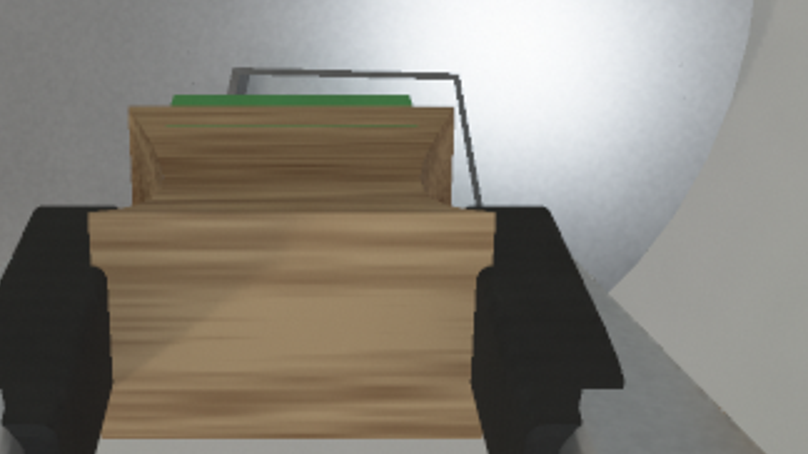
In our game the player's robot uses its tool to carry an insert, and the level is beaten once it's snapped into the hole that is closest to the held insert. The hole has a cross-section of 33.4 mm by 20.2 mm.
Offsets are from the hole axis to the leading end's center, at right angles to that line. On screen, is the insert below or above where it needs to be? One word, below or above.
above
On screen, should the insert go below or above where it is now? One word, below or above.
below
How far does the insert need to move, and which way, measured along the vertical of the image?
1.2 mm toward the bottom
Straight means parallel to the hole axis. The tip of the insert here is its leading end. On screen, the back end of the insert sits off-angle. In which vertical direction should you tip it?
Up
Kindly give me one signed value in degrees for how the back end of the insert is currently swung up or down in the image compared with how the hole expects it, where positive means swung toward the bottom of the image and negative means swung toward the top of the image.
+15°
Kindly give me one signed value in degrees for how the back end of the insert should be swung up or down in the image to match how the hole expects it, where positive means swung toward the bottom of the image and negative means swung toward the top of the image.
-15°
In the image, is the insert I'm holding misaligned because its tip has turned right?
No
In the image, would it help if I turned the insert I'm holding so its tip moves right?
Yes
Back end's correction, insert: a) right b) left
b
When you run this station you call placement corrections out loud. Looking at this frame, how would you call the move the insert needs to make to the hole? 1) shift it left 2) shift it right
2
